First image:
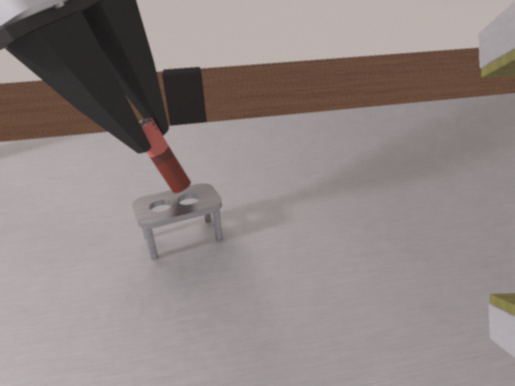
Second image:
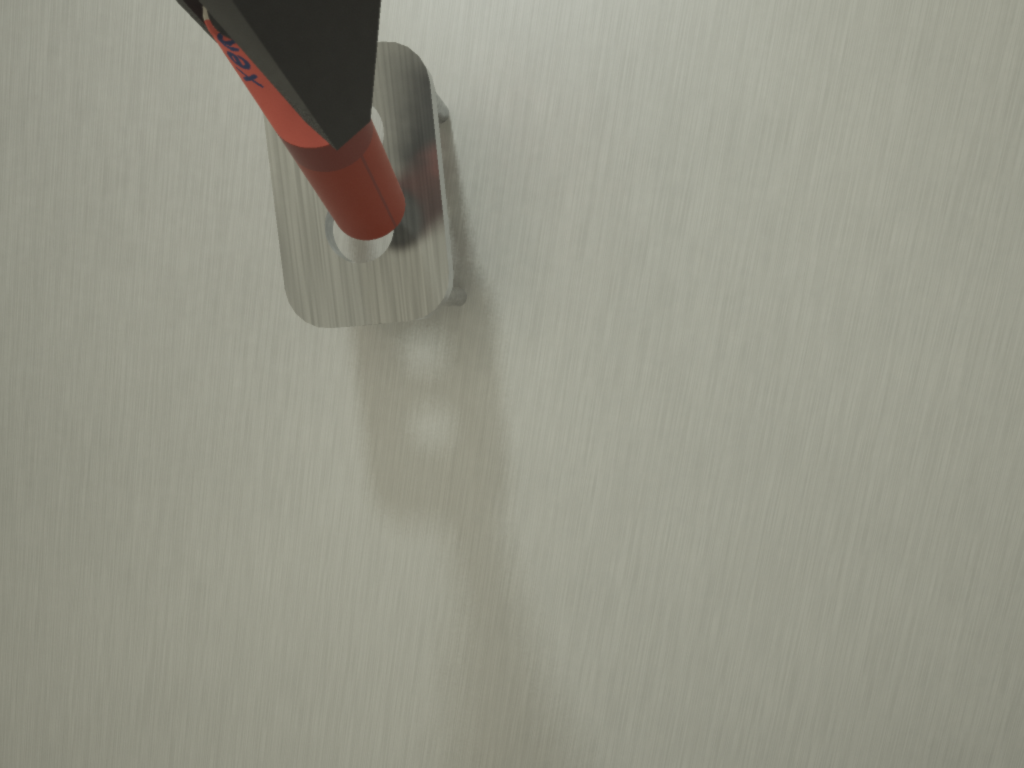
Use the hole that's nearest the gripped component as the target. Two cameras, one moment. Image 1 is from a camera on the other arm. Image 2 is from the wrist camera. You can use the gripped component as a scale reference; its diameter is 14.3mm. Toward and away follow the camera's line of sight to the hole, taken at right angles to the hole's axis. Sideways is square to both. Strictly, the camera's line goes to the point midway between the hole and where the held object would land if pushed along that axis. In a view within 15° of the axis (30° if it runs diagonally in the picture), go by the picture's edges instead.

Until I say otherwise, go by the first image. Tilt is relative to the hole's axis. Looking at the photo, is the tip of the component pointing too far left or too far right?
It's pointing too far right.
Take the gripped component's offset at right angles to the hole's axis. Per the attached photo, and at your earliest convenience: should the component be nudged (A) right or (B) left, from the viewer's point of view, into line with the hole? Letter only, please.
A
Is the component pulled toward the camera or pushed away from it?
pushed
